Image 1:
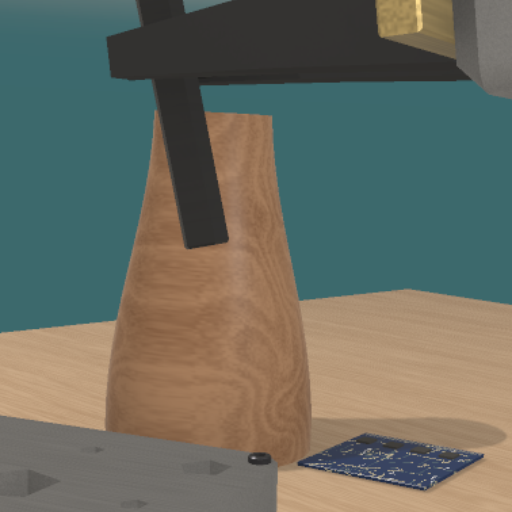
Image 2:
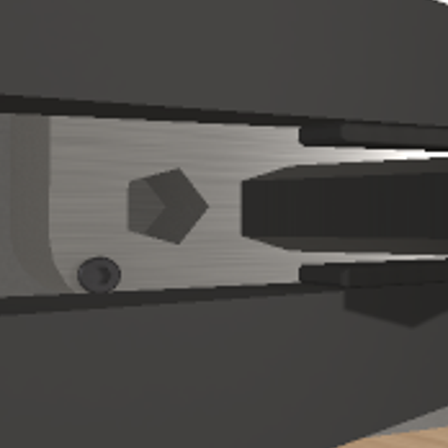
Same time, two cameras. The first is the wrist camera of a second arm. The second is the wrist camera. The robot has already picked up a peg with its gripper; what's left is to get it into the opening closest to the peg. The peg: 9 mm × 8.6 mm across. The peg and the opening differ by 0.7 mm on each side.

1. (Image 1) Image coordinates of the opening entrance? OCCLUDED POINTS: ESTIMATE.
[204, 467]
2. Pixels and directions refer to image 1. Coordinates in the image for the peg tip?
[205, 246]
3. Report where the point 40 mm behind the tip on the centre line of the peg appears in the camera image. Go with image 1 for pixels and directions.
[165, 39]
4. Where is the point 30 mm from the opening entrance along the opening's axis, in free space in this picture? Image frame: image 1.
[206, 321]
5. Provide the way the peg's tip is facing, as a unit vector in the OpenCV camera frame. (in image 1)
[0.17, 0.98, 0.12]
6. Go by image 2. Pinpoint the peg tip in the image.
[274, 208]
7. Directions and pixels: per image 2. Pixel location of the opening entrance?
[165, 206]
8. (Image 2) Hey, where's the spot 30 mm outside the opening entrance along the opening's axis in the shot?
[228, 206]
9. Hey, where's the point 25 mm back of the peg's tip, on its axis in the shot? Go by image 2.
[426, 206]
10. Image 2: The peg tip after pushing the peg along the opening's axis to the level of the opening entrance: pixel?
[169, 208]
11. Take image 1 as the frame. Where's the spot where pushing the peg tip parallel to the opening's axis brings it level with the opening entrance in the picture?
[203, 466]
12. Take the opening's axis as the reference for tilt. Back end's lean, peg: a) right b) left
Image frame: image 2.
a
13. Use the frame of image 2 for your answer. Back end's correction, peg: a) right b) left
b
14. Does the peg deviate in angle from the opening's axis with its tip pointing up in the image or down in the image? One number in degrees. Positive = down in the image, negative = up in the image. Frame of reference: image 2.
1
